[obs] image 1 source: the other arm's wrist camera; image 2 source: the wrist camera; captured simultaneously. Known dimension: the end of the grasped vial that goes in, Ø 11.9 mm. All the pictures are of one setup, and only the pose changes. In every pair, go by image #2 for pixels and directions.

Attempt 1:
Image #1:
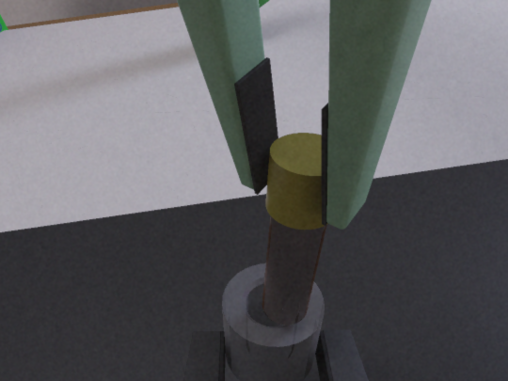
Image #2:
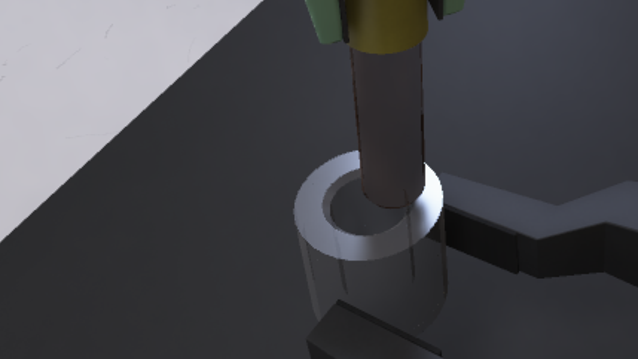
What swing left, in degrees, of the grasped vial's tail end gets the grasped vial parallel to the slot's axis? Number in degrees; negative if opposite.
2
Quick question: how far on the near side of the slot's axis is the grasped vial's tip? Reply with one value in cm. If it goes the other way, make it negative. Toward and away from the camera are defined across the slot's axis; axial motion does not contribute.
0.1

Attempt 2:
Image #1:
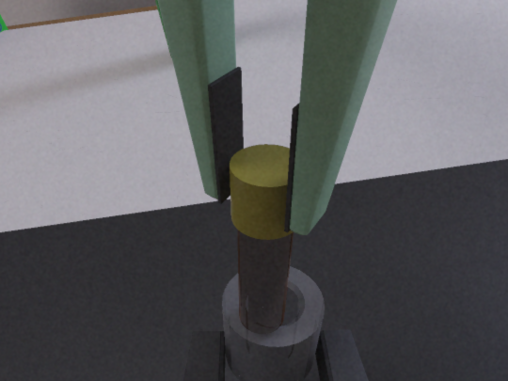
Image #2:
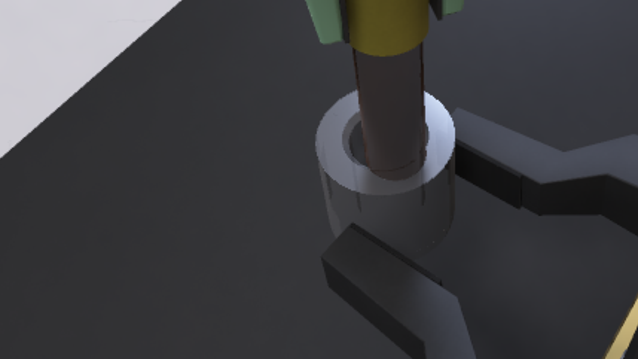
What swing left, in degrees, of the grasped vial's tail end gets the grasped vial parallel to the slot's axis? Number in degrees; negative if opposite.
0
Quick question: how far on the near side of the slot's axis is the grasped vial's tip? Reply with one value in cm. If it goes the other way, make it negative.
0.6

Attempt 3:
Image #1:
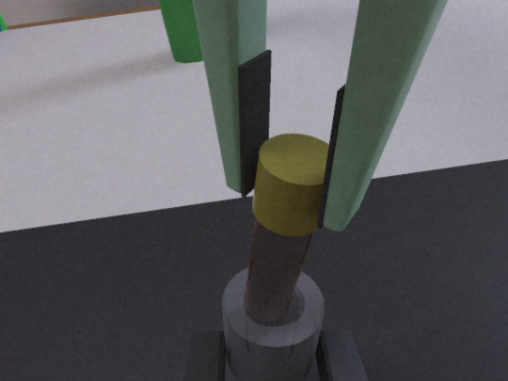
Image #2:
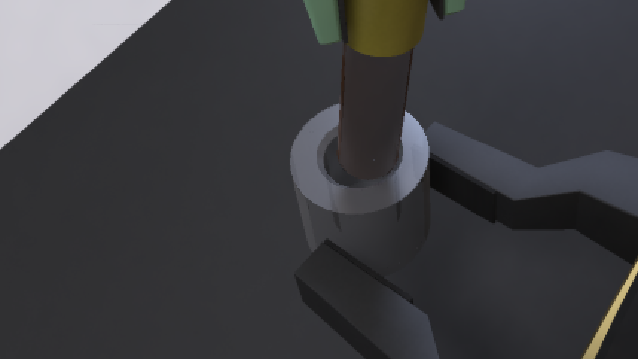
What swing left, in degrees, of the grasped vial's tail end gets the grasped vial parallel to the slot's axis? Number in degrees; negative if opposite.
7
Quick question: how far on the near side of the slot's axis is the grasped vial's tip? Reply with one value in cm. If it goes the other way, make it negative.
0.5
